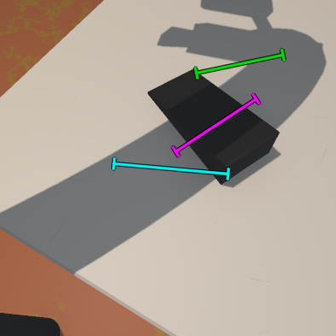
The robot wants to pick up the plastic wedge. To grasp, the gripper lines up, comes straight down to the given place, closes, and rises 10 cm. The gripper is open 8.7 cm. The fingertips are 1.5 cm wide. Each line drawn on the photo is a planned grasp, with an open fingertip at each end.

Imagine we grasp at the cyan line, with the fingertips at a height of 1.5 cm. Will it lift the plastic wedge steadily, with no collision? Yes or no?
No
